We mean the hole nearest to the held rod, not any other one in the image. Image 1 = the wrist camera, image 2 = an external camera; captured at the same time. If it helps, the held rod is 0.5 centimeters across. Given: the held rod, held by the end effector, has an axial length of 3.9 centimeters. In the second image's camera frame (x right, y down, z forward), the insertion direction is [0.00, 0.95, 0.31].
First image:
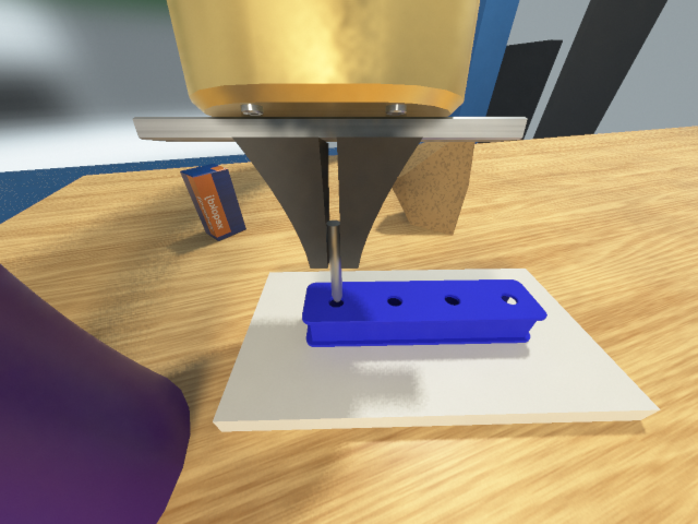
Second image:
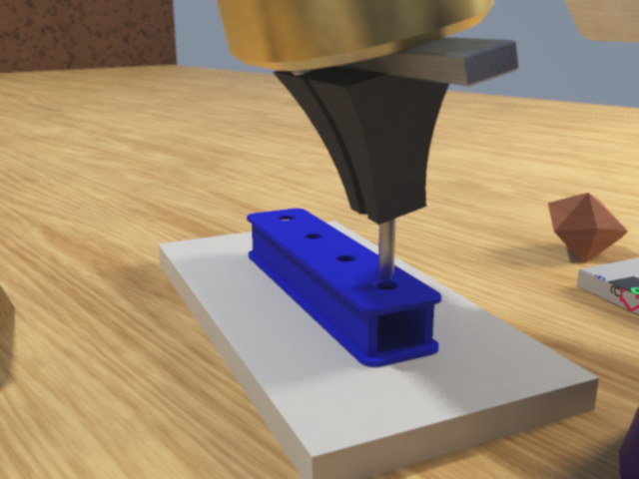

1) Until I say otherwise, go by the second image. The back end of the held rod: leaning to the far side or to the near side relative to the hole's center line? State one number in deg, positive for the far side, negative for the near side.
0.0
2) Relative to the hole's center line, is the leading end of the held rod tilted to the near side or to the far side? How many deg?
0.0°
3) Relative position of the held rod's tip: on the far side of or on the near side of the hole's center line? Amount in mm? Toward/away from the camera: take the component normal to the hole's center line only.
1 mm to the far side
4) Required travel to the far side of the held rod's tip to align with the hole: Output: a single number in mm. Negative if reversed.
-1
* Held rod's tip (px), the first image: (337, 299)
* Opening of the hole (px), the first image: (336, 301)
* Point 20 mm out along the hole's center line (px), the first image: (334, 267)
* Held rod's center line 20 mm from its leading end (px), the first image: (335, 264)
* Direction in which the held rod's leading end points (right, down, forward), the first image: [0.00, 0.79, 0.62]
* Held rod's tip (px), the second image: (385, 278)
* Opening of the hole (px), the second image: (385, 285)
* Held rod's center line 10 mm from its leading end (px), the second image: (386, 247)
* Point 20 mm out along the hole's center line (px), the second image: (387, 221)
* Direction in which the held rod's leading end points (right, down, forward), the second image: [0.00, 0.95, 0.31]
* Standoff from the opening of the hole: 2 mm
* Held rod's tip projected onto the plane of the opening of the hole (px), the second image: (385, 284)
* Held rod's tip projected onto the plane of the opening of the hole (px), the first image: (337, 301)
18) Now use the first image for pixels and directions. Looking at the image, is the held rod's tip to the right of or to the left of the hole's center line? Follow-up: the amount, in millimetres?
1 mm right
